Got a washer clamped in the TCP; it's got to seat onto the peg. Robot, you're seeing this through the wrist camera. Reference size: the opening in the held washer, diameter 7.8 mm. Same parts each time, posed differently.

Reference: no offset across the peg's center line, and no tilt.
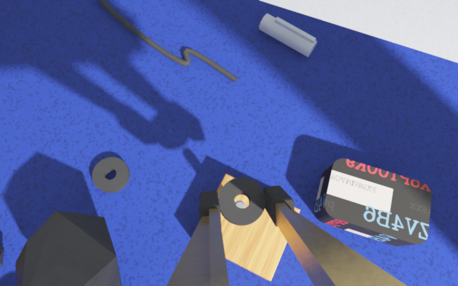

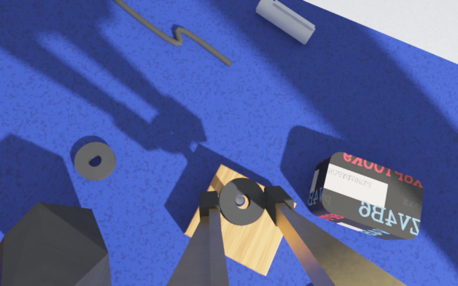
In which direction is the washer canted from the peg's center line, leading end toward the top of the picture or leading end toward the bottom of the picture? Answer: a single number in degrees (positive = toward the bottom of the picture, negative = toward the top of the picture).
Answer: 1

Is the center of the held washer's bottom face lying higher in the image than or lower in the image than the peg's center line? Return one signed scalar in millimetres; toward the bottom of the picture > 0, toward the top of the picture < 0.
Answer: 1

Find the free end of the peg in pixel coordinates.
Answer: [239, 200]

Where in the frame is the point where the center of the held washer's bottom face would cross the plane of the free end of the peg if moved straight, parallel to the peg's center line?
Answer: [240, 202]

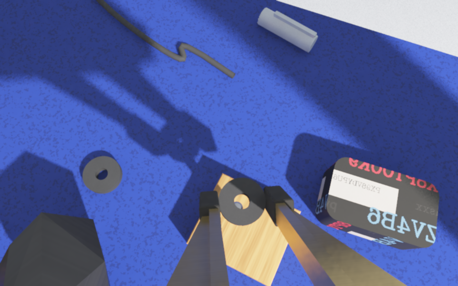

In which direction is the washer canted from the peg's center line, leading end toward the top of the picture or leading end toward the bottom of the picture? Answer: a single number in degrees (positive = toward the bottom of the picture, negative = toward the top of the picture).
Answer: -3

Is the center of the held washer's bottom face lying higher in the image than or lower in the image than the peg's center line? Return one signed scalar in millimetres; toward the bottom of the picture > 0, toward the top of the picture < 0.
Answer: -2

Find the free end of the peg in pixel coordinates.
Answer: [236, 207]

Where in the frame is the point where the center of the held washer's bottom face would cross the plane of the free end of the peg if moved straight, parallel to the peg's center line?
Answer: [241, 202]

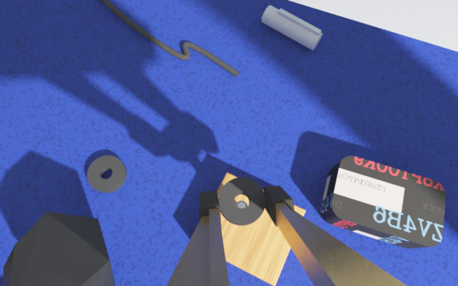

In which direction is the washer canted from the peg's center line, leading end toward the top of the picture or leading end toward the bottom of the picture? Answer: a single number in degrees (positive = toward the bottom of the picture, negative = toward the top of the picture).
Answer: 0

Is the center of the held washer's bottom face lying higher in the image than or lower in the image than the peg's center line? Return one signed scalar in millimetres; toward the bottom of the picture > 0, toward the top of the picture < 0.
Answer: -2

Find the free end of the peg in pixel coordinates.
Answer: [241, 206]

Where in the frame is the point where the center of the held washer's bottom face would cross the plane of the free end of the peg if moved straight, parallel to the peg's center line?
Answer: [241, 202]

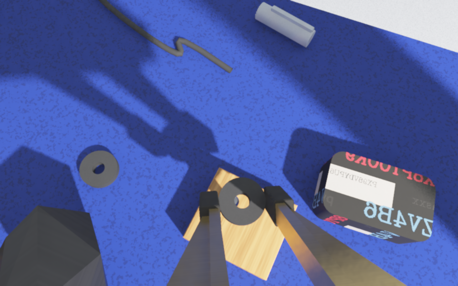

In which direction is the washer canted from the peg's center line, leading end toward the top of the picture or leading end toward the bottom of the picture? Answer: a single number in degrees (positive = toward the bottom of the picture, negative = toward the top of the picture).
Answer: 0

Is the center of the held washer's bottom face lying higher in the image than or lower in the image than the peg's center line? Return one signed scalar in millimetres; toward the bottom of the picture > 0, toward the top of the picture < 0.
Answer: 1

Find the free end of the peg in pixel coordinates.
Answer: [233, 200]

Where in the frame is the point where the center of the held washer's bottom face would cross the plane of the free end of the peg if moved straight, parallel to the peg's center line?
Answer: [241, 202]

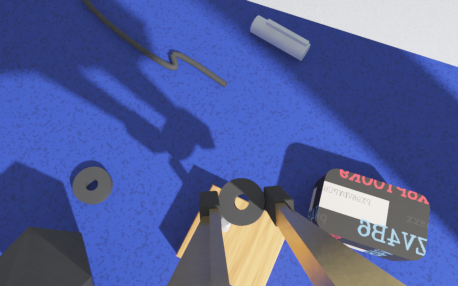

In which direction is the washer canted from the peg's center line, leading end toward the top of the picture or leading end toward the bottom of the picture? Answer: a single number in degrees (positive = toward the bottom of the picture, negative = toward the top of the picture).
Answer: -7

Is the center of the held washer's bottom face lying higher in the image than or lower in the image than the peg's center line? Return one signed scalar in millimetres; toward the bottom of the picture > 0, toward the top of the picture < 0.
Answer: -9

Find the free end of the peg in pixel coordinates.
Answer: [225, 221]

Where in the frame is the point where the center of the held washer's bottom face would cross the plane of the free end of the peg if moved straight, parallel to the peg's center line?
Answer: [242, 203]

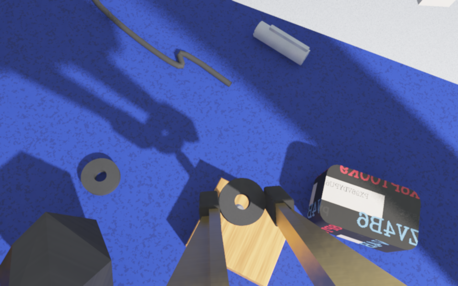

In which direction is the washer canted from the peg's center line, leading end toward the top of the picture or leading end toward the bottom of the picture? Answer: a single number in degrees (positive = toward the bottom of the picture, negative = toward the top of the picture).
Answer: -7

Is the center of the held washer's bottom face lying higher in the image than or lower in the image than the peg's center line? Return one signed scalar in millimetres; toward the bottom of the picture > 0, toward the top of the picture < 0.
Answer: -2

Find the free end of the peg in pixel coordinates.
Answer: [238, 209]

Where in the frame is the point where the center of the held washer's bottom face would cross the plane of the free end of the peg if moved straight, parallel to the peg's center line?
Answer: [238, 205]

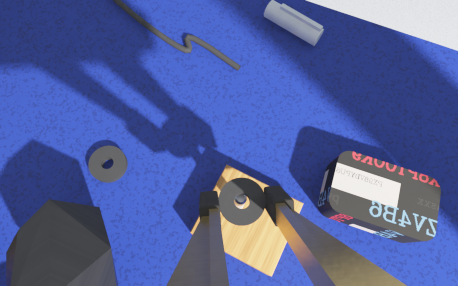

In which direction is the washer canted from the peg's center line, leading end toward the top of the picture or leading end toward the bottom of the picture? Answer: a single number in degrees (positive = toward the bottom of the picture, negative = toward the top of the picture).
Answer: -1

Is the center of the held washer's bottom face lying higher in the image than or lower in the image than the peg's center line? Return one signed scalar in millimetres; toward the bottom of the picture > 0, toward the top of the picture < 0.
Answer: 2

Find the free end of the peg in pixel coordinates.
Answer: [240, 198]

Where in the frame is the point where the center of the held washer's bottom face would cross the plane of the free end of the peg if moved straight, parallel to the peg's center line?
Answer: [241, 202]
